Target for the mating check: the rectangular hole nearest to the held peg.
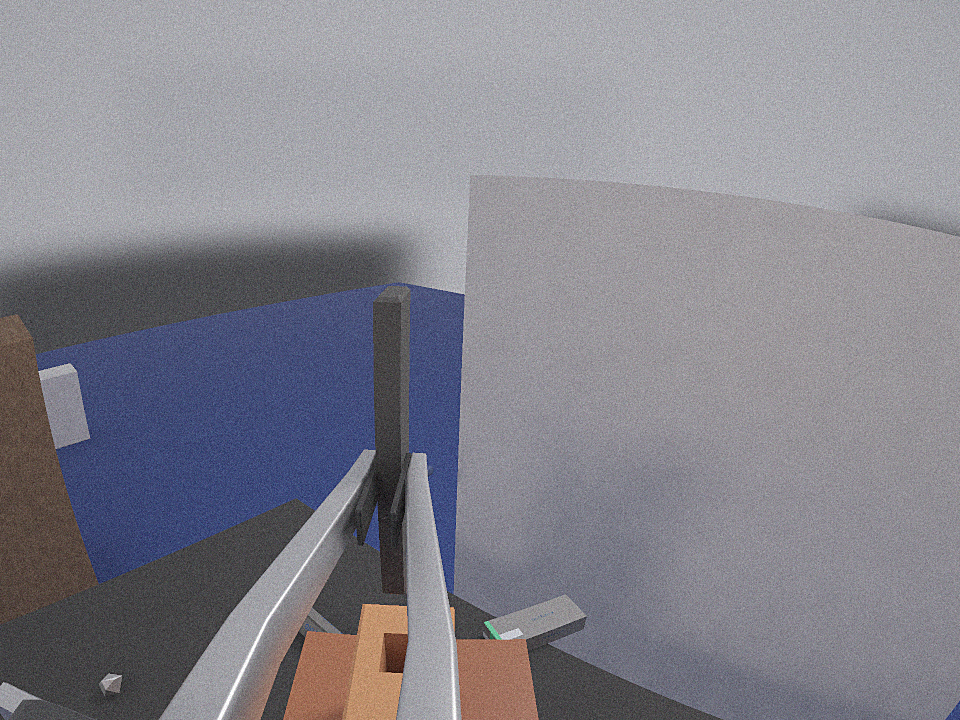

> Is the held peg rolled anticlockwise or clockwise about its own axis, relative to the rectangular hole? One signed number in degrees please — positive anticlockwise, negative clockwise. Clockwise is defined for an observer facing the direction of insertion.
-3
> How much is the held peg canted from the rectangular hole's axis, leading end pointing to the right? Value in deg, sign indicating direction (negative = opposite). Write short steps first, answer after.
Leading end at (397, 578)
50 mm back along its center line: (393, 468)
If it were straight, that would be at (393, 468)
The difference has a component of 0.0 px to the right
At about 2.89 px/mm, that's 0.0 / 2.89 = 0.0 mm
Its upper end leans asin(0.0 / 50) = 0° that way
Final answer: 0
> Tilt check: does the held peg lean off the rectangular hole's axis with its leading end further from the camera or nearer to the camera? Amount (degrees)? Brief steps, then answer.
If it were straight, the held peg would be seen about 49° from end-on
It's seen about 49° from end-on
Its upper end leans 49 - 49 = 0°
Final answer: 0 degrees
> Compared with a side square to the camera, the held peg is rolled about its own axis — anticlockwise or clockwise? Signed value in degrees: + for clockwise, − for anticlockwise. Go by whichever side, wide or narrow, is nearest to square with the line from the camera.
9
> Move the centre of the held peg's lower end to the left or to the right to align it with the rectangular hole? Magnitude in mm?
2.9 mm left
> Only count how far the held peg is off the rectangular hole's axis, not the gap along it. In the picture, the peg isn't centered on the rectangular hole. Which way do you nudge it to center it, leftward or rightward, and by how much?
Leftward, 2.9 mm
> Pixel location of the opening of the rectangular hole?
(394, 652)
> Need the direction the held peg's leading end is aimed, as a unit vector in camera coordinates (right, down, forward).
[-0.05, 0.95, 0.30]
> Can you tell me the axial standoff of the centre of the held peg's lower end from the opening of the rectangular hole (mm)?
43.8
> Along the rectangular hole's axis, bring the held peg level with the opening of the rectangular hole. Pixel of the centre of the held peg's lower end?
(400, 651)
